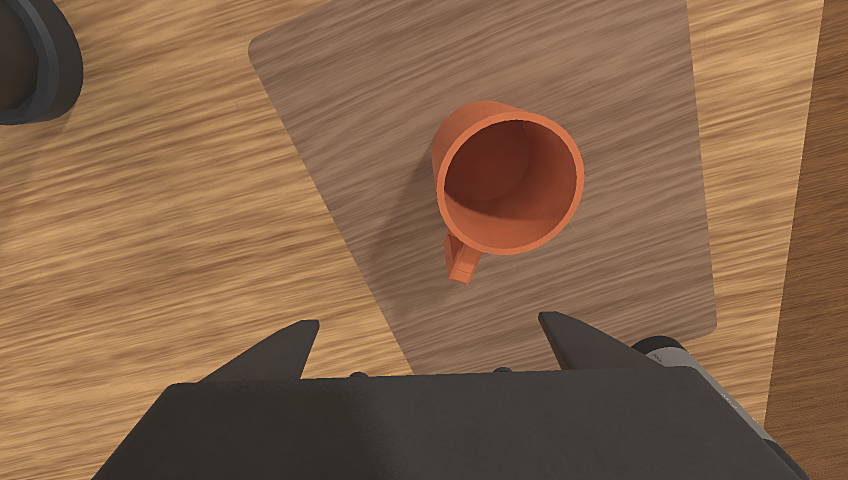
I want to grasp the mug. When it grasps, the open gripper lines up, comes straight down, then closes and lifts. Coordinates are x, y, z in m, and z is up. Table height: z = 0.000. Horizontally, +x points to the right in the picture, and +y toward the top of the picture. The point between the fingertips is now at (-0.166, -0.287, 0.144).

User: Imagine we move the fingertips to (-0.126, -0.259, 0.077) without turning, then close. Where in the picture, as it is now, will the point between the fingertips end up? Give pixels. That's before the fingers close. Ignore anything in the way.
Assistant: (505, 194)

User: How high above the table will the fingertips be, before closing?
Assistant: 0.077 m

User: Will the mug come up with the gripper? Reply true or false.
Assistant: true

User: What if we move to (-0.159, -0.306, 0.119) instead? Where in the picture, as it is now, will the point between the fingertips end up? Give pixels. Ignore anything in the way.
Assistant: (441, 323)

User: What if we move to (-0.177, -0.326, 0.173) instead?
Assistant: (396, 466)

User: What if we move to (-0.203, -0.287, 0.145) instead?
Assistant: (327, 321)

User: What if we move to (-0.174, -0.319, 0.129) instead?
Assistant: (410, 359)
